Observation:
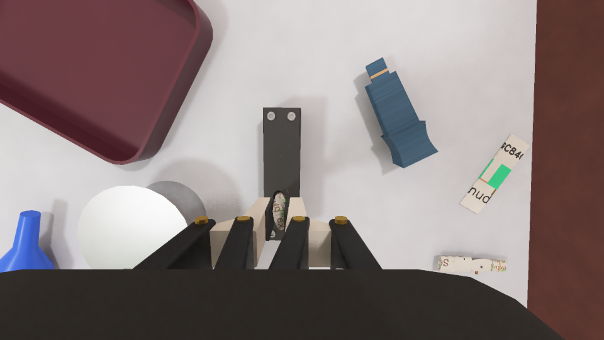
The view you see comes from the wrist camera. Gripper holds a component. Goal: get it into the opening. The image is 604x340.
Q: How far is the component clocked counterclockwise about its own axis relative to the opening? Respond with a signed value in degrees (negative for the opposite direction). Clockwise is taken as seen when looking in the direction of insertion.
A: 13

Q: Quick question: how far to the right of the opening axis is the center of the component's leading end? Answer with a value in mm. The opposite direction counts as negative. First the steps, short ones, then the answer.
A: Tip at (280, 199), opening at (278, 198)
Gap along the axis ≈ 2.2 mm
Pushed straight in, it lands at (280, 198)
Its miss has a component of 2.2 px right
Scale that way ≈ 1.48 px/mm
Offset = 2.2 / 1.48 = 1.5 mm
Answer: 1.5

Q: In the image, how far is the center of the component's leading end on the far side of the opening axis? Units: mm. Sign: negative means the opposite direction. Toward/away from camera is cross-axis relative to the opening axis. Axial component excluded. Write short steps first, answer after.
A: Tip at (280, 199), opening at (278, 198)
Gap along the axis ≈ 2.2 mm
Pushed straight in, it lands at (280, 198)
Its miss has a component of 0.8 px to the near side
Scale that way ≈ 1.42 px/mm
Offset = 0.8 / 1.42 = 0.6 mm
Answer: -0.6

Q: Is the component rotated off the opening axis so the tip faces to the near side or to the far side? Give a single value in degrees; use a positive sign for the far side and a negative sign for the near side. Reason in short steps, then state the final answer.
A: If it were straight, the component would be seen about 18° from end-on
It's seen about 9° from end-on
Its tail end leans 18 - 9 = 9° to the near side, so its tip points to the far side
Answer: 9
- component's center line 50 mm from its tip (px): (279, 215)
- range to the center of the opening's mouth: 17.5 cm
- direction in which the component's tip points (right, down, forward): [-0.07, -0.04, 1.00]
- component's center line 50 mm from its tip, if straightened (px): (270, 230)
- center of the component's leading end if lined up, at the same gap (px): (278, 199)
